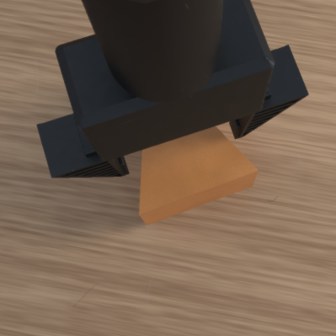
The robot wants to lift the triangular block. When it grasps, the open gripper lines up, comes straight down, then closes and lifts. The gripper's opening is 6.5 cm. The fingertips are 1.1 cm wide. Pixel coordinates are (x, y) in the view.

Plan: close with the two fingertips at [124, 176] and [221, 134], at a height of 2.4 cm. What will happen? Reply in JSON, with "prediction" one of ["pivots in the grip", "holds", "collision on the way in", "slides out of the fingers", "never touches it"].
{"prediction": "holds"}
